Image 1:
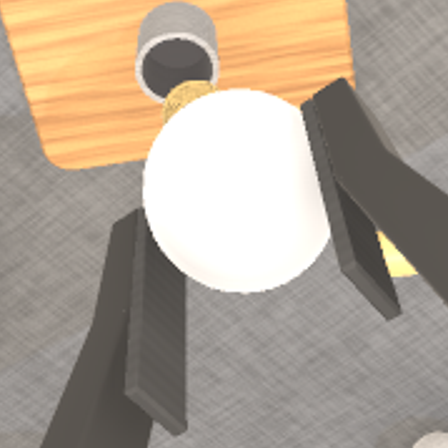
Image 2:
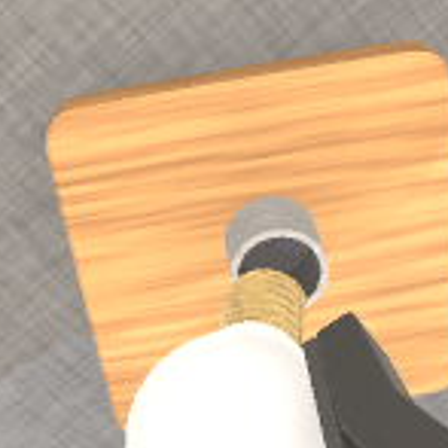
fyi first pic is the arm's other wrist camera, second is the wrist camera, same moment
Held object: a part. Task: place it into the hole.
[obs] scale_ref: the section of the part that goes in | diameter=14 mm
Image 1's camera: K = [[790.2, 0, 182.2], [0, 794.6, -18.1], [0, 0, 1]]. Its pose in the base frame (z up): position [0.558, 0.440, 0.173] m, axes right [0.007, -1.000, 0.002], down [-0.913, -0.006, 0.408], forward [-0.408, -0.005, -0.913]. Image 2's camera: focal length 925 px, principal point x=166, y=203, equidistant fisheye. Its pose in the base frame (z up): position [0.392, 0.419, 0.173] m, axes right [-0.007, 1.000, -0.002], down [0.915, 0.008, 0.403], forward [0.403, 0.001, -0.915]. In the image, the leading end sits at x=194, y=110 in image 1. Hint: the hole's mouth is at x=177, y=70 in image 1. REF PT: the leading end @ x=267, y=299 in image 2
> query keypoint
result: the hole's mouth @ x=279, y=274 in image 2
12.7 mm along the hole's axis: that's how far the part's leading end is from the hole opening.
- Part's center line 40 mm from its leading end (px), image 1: x=254, y=212
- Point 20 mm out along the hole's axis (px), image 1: x=176, y=123
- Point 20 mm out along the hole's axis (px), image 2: x=292, y=332
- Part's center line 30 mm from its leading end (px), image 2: x=239, y=429
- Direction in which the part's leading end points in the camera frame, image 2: [0.22, -0.55, 0.81]
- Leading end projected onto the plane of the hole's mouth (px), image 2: x=261, y=265
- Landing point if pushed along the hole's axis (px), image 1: x=193, y=78
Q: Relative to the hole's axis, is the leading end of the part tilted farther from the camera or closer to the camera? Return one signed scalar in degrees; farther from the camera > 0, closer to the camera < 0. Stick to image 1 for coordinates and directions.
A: 10
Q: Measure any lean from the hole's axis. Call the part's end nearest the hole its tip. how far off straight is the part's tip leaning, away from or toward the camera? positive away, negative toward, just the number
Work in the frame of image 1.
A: +10°
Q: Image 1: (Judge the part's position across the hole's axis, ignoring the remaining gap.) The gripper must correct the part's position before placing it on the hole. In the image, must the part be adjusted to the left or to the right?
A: To the left
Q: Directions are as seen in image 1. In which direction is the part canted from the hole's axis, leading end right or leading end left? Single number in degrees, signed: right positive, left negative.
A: -13
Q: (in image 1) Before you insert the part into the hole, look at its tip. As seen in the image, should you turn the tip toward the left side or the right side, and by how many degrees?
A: The right side, 13 degrees
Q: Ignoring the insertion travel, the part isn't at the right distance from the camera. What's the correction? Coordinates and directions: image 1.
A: Bring it closer to the camera.
